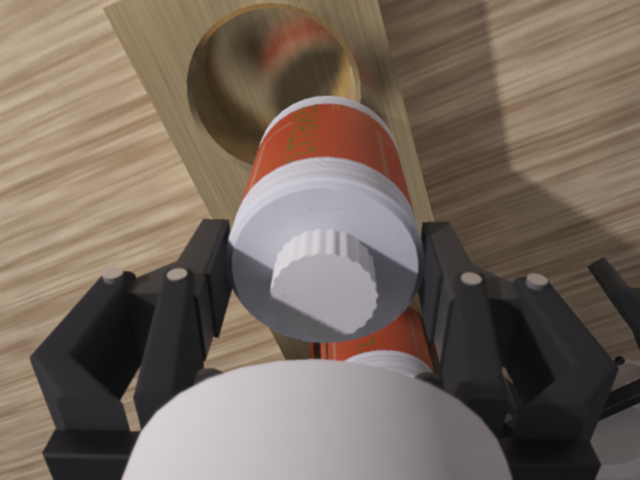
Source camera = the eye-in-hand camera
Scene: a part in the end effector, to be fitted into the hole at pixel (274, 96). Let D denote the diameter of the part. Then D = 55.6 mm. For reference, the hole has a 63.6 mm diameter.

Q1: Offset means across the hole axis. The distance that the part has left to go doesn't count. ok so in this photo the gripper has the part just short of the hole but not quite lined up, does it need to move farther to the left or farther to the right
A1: farther to the left
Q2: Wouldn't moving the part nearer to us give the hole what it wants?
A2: Yes
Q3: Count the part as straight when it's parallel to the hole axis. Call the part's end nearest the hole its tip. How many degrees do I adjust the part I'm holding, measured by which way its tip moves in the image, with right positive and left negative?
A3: -3°
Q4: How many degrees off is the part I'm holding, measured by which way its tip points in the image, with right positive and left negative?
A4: 3°
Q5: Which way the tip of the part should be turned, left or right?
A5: It should be turned to the left.
